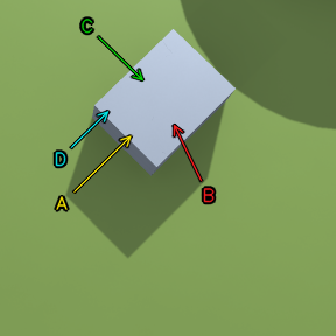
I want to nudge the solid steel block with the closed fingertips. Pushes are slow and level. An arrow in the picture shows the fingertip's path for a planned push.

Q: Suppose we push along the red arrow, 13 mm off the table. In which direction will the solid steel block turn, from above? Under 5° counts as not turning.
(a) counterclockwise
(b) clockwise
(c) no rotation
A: c

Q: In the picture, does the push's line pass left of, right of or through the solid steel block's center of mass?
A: Through it

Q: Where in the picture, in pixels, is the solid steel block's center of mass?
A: (162, 103)

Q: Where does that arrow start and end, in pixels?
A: From (201, 180) to (174, 125)
